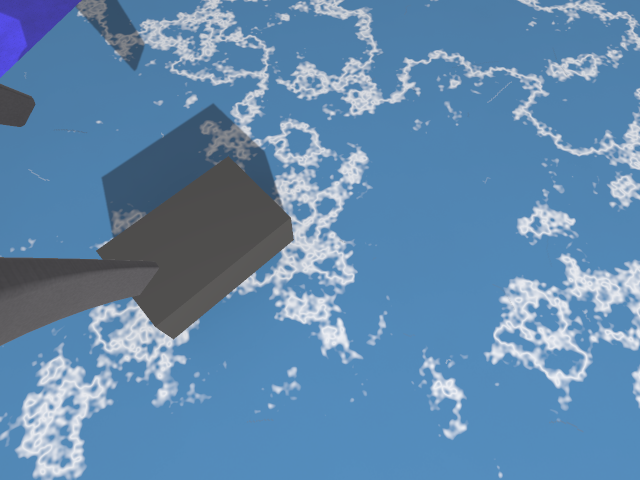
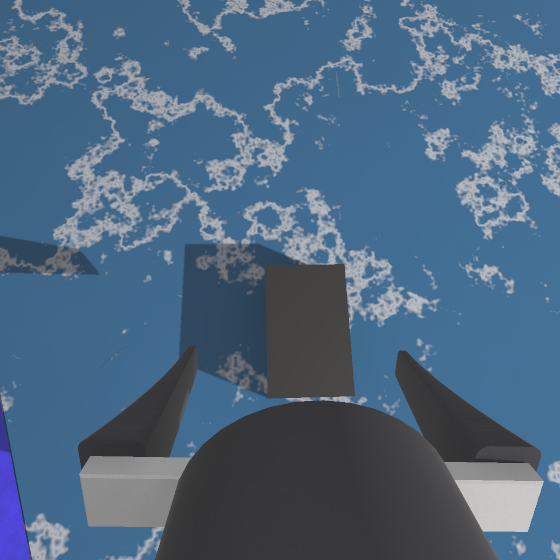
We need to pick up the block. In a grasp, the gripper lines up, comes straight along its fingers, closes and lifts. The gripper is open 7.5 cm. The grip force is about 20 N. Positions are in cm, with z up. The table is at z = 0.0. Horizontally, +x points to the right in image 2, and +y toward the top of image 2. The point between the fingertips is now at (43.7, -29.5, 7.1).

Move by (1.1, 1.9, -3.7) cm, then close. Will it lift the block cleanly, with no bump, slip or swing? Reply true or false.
false
